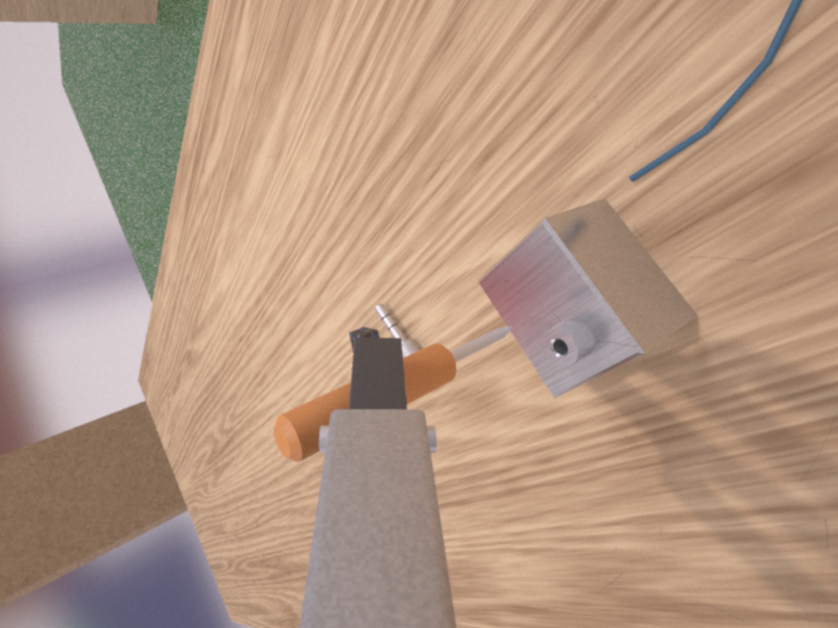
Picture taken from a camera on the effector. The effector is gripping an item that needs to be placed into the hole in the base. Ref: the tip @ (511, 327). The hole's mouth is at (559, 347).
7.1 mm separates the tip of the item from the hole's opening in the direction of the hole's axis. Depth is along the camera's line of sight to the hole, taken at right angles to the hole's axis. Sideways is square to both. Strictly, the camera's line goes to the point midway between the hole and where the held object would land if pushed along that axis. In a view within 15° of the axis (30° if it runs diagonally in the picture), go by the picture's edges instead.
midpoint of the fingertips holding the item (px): (377, 383)
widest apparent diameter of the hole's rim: 17 px
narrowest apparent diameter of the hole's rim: 13 px
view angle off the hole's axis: 41°
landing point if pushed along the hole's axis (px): (524, 321)

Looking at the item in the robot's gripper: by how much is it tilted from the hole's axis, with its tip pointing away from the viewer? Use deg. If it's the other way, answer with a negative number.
0

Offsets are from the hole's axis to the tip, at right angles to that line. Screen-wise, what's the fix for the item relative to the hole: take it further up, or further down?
Take it further down on the screen.

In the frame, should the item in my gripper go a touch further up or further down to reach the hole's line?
down

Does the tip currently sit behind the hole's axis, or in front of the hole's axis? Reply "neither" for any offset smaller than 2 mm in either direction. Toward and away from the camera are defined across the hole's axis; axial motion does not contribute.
behind
